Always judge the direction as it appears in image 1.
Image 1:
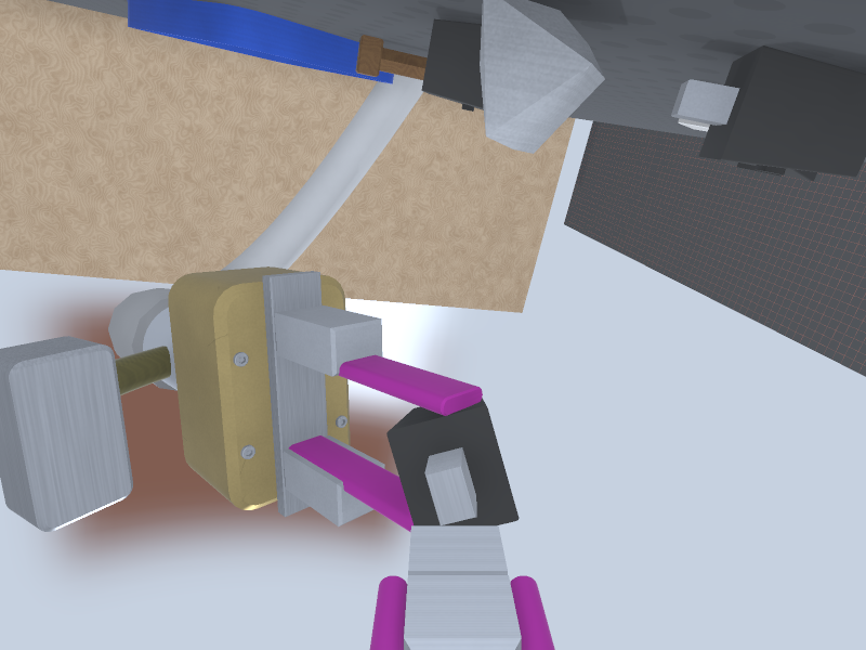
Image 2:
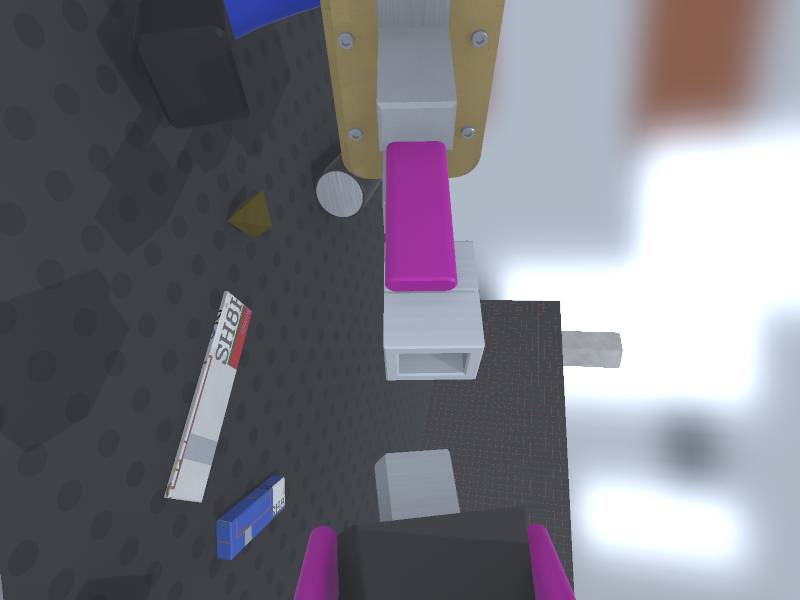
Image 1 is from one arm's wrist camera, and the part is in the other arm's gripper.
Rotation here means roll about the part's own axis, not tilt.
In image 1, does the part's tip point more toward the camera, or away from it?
toward

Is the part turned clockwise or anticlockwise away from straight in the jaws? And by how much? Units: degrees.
anticlockwise, 17°

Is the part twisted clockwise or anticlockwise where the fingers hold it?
anticlockwise
